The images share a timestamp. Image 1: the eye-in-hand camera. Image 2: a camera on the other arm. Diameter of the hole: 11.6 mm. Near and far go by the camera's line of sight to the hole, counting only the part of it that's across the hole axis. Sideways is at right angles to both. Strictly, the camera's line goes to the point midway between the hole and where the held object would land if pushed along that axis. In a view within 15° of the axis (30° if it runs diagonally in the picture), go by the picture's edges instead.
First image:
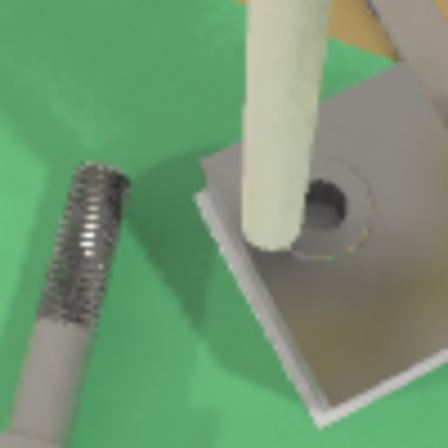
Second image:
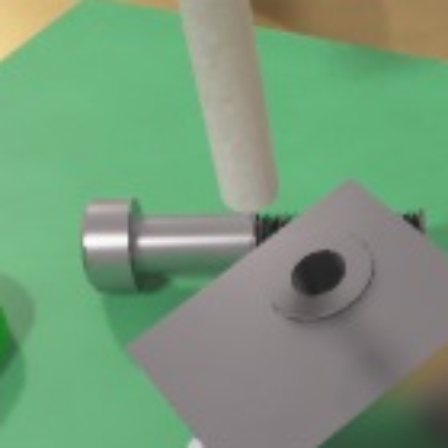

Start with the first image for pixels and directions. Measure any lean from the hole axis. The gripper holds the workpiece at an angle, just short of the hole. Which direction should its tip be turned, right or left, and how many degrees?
Right, 2 degrees
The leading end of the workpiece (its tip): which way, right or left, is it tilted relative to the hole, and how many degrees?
Left, 2°
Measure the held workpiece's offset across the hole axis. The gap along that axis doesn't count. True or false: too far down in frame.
True
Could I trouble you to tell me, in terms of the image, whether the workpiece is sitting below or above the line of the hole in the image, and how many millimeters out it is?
Below, 6.8 mm
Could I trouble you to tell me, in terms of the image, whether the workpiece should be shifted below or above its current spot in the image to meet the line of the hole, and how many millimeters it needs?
Above, 6.8 mm
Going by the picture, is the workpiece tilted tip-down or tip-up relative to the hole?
tip-down
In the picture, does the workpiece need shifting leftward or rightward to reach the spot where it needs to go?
It needs shifting rightward.
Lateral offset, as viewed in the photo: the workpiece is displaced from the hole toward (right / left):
Left
